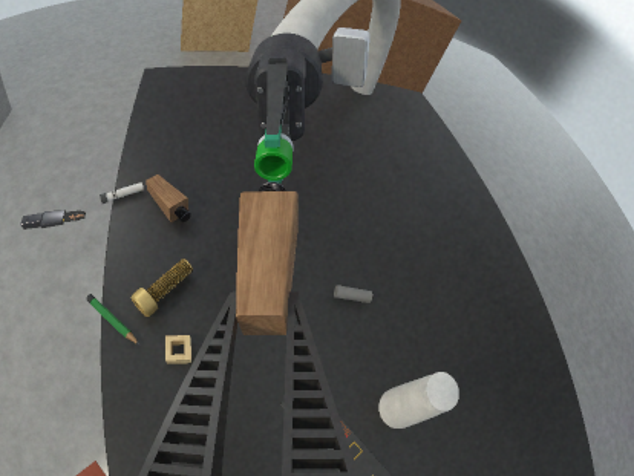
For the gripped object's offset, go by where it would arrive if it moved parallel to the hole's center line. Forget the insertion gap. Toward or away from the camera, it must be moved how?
Away from the camera
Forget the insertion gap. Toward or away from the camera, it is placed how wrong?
Too much toward the camera
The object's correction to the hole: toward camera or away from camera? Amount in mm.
Away from camera, 2.3 mm.
